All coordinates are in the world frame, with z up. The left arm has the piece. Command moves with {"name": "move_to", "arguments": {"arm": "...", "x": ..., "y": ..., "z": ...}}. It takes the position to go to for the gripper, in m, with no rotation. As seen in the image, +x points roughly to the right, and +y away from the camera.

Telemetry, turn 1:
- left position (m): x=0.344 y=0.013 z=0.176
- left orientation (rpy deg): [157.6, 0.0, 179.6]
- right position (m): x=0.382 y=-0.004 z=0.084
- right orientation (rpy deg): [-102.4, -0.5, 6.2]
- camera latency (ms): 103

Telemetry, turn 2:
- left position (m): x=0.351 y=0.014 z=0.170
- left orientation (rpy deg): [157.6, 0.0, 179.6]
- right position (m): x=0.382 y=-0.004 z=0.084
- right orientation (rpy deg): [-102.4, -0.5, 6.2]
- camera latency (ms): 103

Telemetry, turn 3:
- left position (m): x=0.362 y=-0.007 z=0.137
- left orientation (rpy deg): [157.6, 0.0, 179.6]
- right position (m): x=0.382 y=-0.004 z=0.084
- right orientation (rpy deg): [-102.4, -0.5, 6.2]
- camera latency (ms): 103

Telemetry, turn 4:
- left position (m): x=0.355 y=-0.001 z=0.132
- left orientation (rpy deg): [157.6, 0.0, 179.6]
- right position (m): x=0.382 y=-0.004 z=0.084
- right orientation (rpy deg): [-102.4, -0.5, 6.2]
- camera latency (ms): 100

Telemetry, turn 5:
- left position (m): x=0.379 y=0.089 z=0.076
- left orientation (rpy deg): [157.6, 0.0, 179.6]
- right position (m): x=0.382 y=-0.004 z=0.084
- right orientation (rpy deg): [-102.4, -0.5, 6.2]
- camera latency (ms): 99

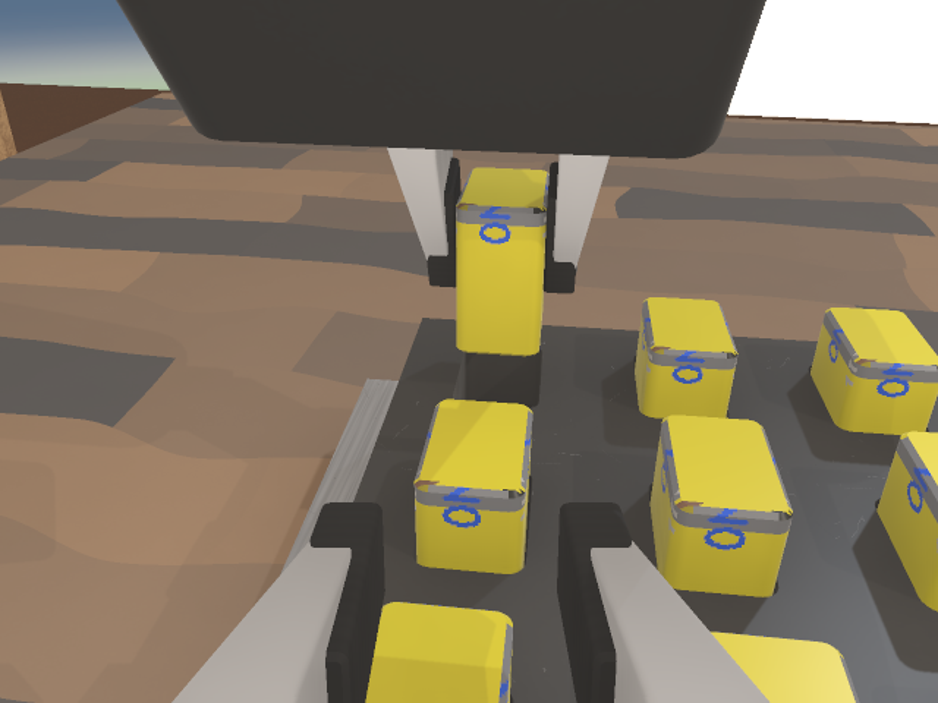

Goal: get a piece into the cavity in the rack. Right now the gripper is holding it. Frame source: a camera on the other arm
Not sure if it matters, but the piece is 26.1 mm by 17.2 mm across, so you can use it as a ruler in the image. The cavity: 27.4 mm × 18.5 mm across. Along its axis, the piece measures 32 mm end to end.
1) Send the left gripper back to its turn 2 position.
{"name": "move_to", "arguments": {"arm": "left", "x": 0.351, "y": 0.014, "z": 0.170}}

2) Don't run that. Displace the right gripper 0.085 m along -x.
{"name": "move_to", "arguments": {"arm": "right", "x": 0.297, "y": -0.004, "z": 0.084}}

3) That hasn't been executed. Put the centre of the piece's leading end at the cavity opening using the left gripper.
{"name": "move_to", "arguments": {"arm": "left", "x": 0.379, "y": 0.089, "z": 0.064}}
